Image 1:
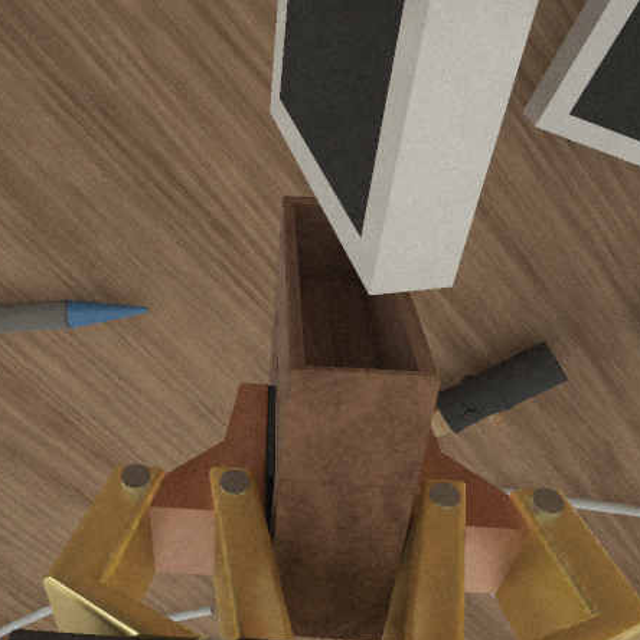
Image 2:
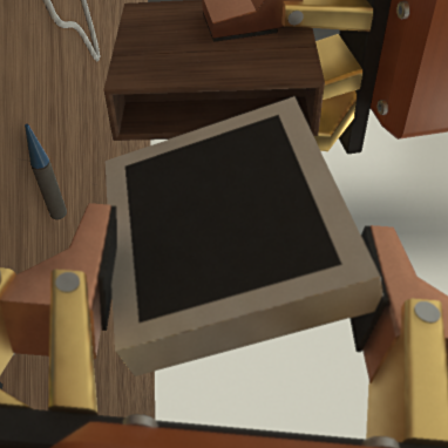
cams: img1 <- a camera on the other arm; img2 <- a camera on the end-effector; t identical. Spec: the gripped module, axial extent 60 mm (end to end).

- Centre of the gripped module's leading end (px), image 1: [345, 185]
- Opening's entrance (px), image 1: [344, 266]
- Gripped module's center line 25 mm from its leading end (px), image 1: [372, 15]
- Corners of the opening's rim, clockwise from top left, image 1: [293, 199], [369, 202], [421, 368], [305, 362]
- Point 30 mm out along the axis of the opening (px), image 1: [369, 69]
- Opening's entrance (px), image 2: [212, 113]
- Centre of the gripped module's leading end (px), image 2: [202, 144]
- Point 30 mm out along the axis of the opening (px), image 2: [211, 186]
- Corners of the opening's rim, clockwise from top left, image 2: [111, 96], [316, 89], [311, 131], [118, 136]
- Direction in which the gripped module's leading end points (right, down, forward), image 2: [-0.09, -0.68, 0.73]
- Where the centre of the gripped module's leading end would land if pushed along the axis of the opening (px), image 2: [203, 116]
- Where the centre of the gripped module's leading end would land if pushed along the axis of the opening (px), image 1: [336, 258]
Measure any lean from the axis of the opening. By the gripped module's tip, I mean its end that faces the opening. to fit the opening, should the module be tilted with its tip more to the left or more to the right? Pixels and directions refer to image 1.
right
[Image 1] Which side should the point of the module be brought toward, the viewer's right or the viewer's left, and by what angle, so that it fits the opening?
The viewer's right, 2°
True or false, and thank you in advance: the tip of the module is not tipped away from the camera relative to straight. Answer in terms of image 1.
False
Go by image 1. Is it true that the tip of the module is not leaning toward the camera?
Yes
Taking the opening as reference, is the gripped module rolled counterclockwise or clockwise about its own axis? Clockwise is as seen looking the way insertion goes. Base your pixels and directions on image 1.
Counterclockwise
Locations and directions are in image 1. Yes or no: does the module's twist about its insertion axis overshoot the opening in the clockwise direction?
No
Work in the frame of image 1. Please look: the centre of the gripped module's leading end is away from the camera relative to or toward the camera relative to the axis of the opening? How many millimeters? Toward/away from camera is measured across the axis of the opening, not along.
Away, 2.5 mm
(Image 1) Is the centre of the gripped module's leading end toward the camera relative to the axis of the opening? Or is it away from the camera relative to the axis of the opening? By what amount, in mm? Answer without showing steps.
Away, 2.5 mm
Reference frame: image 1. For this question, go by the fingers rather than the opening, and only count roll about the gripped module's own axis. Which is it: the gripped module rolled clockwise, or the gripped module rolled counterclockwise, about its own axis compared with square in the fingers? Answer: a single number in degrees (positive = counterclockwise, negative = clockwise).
22
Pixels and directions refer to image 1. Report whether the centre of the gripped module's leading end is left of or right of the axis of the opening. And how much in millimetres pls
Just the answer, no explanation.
Left, 1.3 mm
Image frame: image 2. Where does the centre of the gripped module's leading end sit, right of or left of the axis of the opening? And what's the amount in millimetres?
Left, 2.6 mm
